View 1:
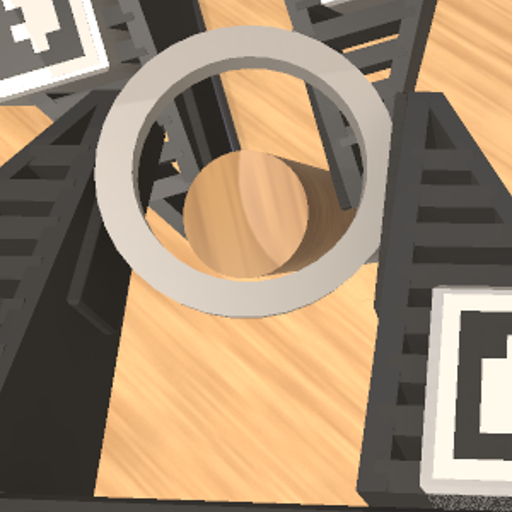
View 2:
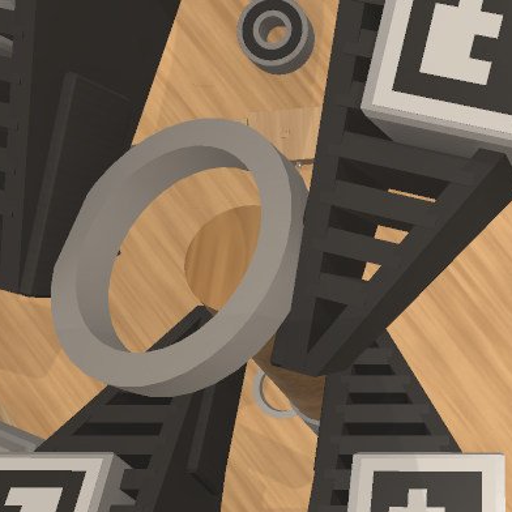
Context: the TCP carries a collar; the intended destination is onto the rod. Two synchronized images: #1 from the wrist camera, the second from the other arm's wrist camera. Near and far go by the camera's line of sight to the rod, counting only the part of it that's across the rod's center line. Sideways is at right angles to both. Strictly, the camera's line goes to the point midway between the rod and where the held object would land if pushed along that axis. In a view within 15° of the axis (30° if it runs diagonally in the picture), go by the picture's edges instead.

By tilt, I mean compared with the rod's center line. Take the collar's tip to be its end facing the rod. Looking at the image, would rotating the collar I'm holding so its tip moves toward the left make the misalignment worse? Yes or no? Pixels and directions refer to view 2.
No
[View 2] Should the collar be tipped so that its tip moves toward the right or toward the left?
Its tip should move toward the left.
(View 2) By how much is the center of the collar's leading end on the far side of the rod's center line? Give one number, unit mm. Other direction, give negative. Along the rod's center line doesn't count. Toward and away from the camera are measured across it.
-0.4
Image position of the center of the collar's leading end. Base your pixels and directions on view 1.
[253, 173]
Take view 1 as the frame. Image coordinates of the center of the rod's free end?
[245, 213]
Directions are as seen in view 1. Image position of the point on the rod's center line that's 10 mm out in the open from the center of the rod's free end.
[213, 211]
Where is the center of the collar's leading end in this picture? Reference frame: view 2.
[194, 262]
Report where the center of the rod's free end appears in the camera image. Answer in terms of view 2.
[245, 257]
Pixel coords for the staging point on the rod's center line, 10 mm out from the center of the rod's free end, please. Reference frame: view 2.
[215, 212]
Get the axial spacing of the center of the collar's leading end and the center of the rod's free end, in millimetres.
5.3 mm
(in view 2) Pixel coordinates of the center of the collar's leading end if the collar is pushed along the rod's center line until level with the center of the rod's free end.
[211, 283]
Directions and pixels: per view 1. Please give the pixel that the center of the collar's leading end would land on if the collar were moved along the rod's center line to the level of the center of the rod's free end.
[268, 176]
